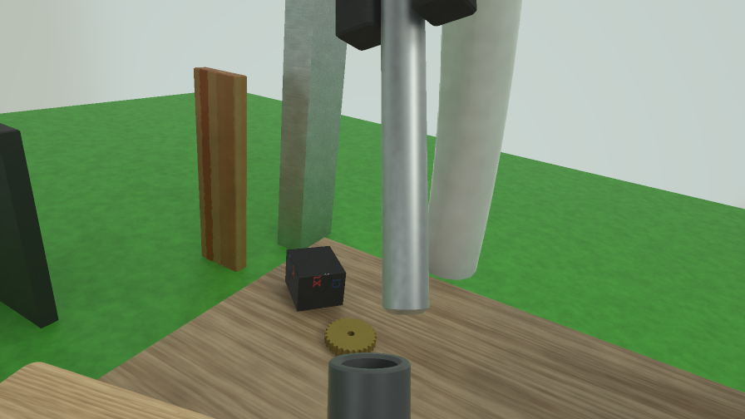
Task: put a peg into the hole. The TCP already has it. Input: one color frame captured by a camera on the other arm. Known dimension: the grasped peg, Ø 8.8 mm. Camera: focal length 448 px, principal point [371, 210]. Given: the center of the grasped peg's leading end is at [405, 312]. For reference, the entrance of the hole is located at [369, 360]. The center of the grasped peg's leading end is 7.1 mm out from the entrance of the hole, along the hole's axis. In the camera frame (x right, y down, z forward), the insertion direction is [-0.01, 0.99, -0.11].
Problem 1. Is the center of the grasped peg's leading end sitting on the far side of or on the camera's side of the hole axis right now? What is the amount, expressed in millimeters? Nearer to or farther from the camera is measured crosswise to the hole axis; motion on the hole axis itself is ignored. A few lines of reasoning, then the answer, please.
Tip at [405, 312], hole at [369, 360]
Gap along the axis ≈ 7.1 mm
Pushed straight in, it lands at [405, 351]
Its miss has a component of 10.4 px away from the camera
Scale that way ≈ 1.22 px/mm
Offset = 10.4 / 1.22 = 8.5 mm
So: Far side, 8.5 mm
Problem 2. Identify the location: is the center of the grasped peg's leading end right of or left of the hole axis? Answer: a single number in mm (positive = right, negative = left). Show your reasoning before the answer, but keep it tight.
Tip at [405, 312], hole at [369, 360]
Gap along the axis ≈ 7.1 mm
Pushed straight in, it lands at [405, 351]
Its miss has a component of 35.7 px right
Scale that way ≈ 5.67 px/mm
Offset = 35.7 / 5.67 = 6.3 mm
So: 6.3
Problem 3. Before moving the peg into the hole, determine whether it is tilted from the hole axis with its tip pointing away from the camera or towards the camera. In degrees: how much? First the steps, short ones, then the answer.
If it were straight, the peg would be seen about 83° from end-on
It's seen about 82° from end-on
Its rear end leans 83 - 82 = 1° towards the camera, so its tip points away from the camera
So: Away, 1°
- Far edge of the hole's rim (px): [370, 354]
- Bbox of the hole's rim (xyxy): [341, 354, 398, 367]
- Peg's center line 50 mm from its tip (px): [403, 54]
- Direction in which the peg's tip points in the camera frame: [0.00, 1.00, -0.08]
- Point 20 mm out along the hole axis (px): [371, 241]
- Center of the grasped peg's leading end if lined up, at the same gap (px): [370, 317]
